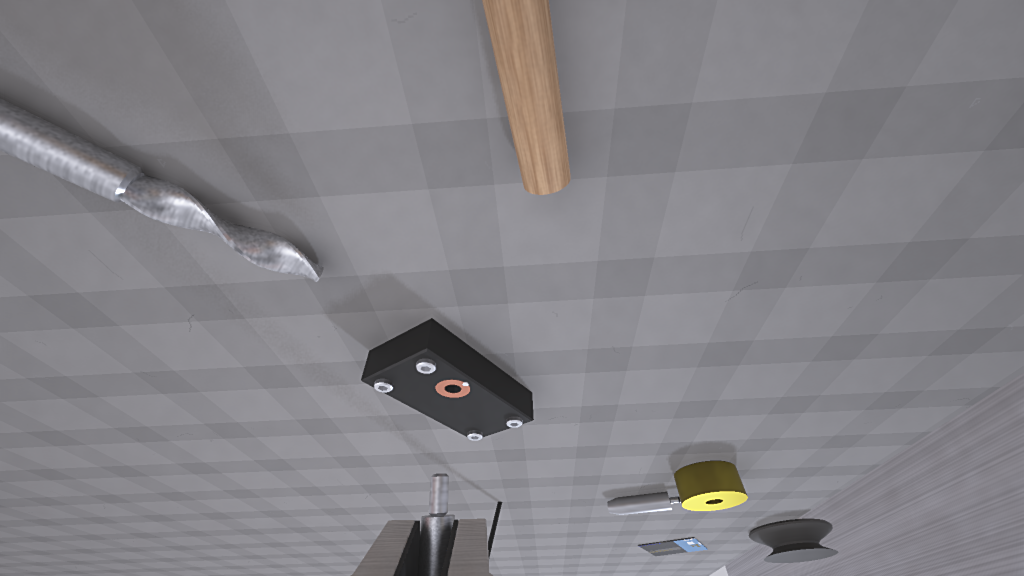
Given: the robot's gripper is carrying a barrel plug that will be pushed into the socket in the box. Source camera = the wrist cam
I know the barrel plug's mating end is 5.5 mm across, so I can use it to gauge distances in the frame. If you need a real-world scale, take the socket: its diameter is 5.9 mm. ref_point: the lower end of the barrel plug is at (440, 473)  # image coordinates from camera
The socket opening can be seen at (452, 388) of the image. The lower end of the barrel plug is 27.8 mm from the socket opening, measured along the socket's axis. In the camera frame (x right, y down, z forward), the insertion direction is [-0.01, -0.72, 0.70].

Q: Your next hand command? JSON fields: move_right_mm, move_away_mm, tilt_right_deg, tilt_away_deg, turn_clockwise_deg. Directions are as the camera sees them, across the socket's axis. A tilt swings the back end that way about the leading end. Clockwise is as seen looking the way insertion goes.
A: {"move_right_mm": 1.3, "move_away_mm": -1.5, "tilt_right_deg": -4, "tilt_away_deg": -18, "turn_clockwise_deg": 0}
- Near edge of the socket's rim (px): (453, 384)
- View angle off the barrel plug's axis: 89 degrees
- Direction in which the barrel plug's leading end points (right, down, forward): [-0.03, -0.90, 0.43]
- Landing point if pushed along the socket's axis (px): (448, 390)
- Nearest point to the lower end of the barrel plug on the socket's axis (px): (444, 472)
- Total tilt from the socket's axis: 19 degrees
